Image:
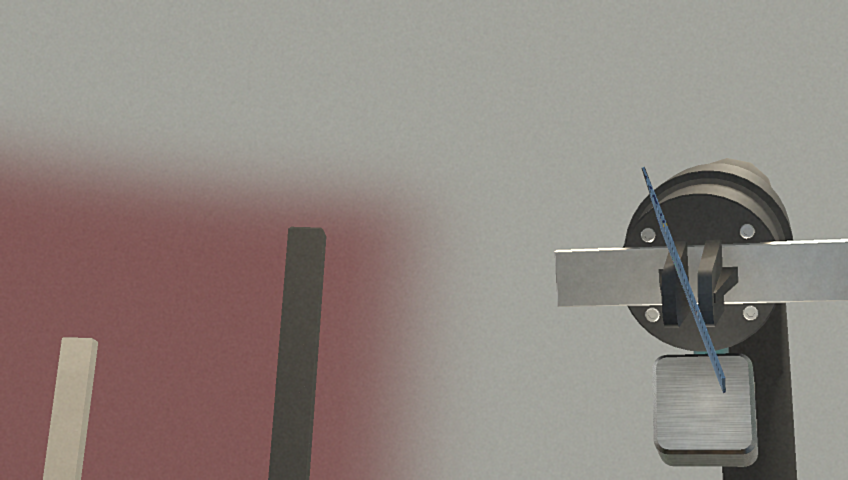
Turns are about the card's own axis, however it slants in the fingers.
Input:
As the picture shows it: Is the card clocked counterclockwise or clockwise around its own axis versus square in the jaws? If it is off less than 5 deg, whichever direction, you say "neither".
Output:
counterclockwise
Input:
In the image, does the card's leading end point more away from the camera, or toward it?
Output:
toward
